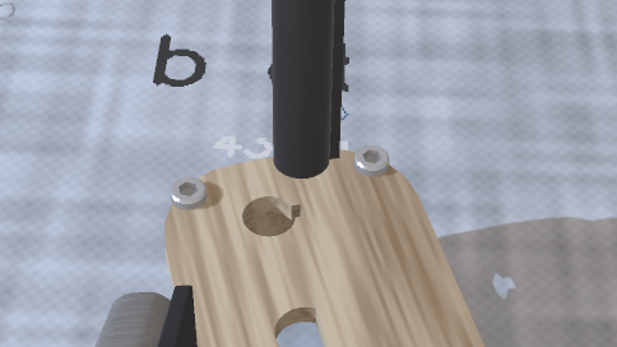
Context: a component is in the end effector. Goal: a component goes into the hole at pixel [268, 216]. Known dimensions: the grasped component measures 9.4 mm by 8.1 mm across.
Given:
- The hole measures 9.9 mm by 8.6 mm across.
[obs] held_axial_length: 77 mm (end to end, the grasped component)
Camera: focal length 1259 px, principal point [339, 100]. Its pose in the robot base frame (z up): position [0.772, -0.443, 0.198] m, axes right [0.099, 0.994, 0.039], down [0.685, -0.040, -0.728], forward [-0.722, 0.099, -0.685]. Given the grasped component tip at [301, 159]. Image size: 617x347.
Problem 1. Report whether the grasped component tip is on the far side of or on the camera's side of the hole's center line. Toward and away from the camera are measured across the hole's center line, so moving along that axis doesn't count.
camera's side
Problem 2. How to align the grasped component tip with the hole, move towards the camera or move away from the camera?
away
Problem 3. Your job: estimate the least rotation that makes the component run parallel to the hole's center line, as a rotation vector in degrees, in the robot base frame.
[0, 2, 0]
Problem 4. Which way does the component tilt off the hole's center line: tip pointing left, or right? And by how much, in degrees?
right, 1°
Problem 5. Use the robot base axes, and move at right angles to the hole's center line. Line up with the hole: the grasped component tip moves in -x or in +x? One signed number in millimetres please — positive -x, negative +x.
9.2
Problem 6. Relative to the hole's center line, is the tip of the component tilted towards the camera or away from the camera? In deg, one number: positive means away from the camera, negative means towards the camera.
-2
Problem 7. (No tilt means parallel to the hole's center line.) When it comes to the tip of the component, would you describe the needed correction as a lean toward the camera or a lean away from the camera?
Away
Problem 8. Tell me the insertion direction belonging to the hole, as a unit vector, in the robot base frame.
[0.00, 0.00, -1.00]
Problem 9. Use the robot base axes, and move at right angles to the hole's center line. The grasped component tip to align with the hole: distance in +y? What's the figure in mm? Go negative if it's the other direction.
-4.2
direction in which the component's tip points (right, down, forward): [-0.03, 0.76, 0.65]
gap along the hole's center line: 22.4 mm
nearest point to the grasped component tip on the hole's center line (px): [268, 116]
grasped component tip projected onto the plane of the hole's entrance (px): [298, 258]
